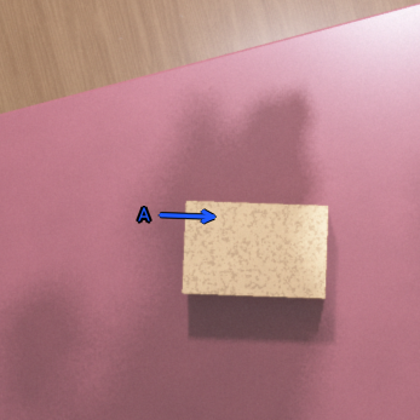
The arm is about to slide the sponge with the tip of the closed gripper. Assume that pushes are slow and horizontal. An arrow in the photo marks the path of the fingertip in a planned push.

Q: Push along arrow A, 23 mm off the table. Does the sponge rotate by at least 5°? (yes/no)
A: yes
